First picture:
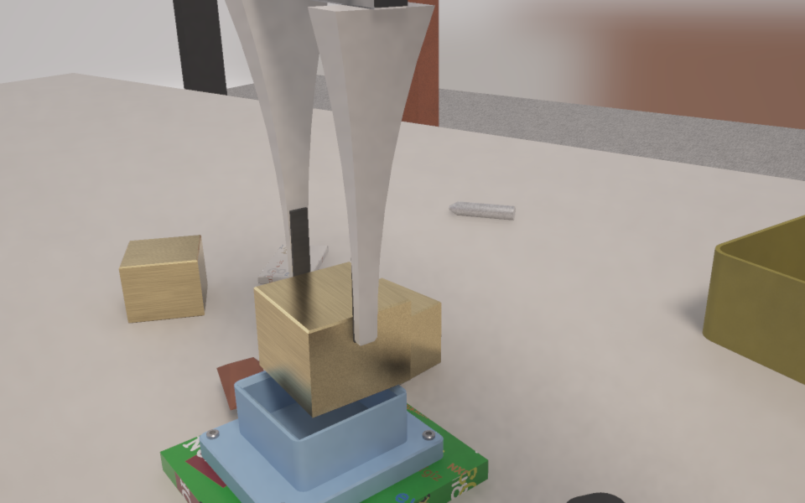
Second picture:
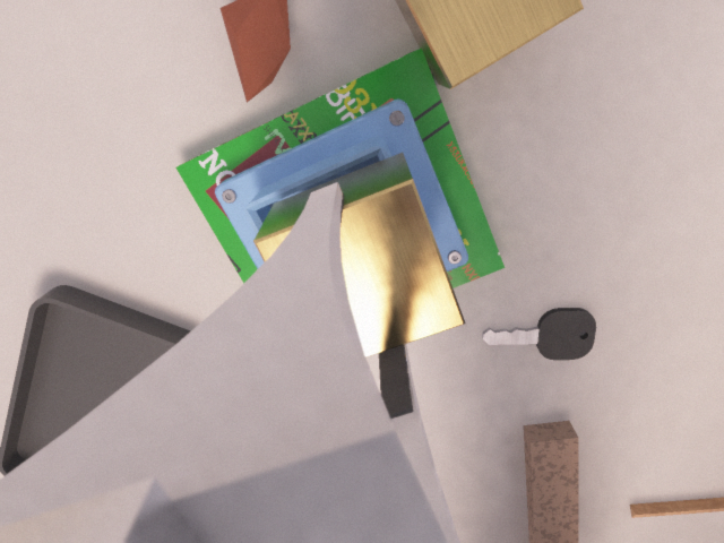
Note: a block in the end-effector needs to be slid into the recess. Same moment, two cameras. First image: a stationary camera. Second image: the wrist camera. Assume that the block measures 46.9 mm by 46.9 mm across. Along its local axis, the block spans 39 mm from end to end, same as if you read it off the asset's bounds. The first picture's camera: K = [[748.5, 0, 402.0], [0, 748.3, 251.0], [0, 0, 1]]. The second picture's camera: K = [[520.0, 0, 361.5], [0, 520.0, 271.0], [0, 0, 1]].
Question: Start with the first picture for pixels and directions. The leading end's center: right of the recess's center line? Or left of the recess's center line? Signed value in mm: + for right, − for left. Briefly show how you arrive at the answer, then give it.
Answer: Leading end at (333, 373), recess at (319, 388)
Gap along the axis ≈ 3.7 mm
Pushed straight in, it lands at (334, 381)
Its miss has a component of 15.5 px right
Scale that way ≈ 2.36 px/mm
Offset = 15.5 / 2.36 = 6.6 mm
Answer: +6.6
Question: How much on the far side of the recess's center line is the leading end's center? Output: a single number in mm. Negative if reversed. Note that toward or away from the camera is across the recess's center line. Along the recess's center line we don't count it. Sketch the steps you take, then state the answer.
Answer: The first picture: leading end at (333, 373), recess at (319, 388)
The second picture: leading end at (363, 238), recess at (343, 244)
Let g be the gap along the axis, d the offset away from the first picture's camera, and s the offset to the right in the first picture
s ≈ 6.6 mm
In the first picture it looks 5.3 mm out along the axis: 0.85 g + 0.53 d - 0.01 s = 5.3
In the second picture it looks -3.0 mm out along the axis: 0.34 g - 0.94 d - 0.05 s = -3.0
Solving: g = 3.7 mm, d = 4.2 mm
Answer: +4.2
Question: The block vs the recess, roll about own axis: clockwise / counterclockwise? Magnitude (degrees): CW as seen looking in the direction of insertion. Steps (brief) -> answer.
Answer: Across its leading end, its midline runs from (286, 391) to (378, 358)
Matched to the recess, that would run from (287, 392) to (376, 357)
So it's rolled about 3° clockwise
Answer: clockwise, 3°
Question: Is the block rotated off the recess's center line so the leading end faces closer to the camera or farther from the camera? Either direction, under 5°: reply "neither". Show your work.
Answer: If it were straight, the block would be seen about 59° from end-on
It's seen about 58° from end-on
Its back end leans 59 - 58 = 1° closer to the camera, so its leading end points farther from the camera
Answer: neither
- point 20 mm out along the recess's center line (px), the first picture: (316, 346)
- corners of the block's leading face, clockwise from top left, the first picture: (262, 366), (351, 337), (407, 381), (313, 417)
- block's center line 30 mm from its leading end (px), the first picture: (331, 311)
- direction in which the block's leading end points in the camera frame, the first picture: [-0.01, 0.92, 0.39]
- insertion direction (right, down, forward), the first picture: [0.02, 0.93, 0.38]
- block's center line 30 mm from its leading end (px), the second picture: (363, 272)
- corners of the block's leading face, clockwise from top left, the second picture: (277, 203), (401, 154), (444, 271), (329, 312)
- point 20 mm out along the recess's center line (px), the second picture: (340, 264)
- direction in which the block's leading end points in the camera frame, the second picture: [0.00, -0.40, 0.92]
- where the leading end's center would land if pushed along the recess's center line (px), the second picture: (363, 235)
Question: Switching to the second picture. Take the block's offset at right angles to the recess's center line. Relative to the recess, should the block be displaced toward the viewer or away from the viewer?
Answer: Away from the viewer
